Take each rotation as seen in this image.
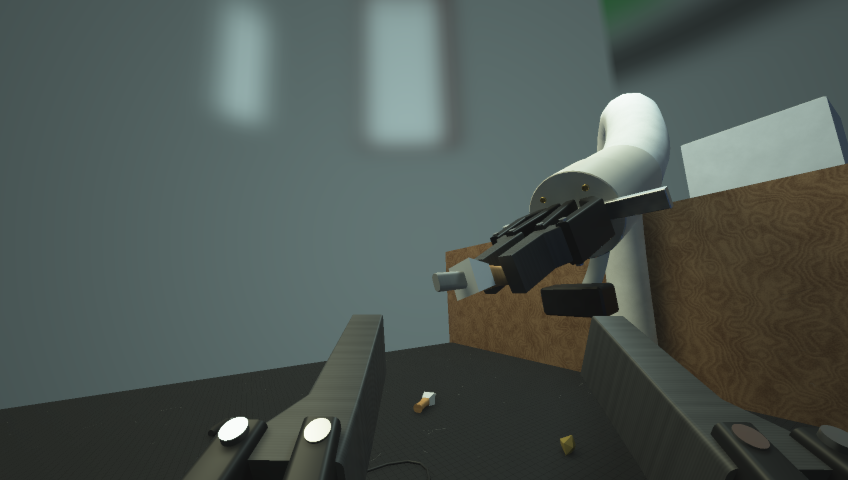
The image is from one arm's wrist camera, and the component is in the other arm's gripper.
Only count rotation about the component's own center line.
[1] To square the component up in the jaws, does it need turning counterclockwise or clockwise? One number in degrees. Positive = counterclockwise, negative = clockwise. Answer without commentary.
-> -15
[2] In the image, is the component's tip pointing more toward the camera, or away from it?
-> Toward
